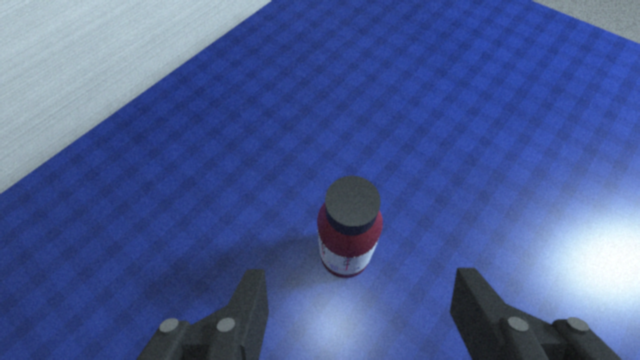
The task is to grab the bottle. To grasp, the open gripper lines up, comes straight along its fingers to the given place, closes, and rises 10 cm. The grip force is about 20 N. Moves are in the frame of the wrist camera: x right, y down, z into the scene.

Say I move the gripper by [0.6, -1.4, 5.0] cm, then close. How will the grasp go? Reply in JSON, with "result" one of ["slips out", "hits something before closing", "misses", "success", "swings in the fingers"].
{"result": "slips out"}

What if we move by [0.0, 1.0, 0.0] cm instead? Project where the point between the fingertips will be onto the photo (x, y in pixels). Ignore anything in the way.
[359, 320]

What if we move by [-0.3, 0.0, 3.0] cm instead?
[345, 268]

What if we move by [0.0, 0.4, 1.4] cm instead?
[355, 290]

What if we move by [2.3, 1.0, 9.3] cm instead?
[377, 257]

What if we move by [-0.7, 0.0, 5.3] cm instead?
[334, 256]

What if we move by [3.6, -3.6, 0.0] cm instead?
[461, 188]

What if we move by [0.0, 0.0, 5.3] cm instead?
[346, 256]
